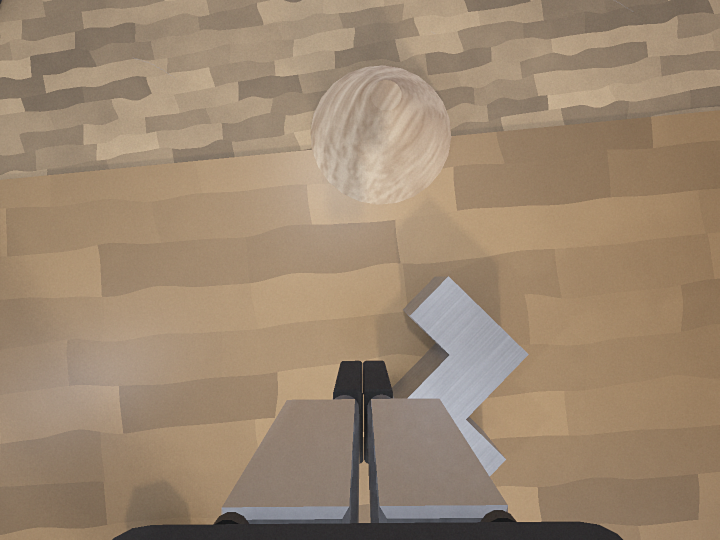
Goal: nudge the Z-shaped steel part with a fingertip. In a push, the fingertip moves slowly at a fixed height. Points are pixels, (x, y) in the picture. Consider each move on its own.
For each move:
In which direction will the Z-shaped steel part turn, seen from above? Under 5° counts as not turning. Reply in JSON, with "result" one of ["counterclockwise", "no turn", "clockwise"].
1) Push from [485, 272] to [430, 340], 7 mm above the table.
{"result": "counterclockwise"}
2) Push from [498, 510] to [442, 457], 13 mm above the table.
{"result": "clockwise"}
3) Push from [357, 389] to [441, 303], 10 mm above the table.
{"result": "clockwise"}
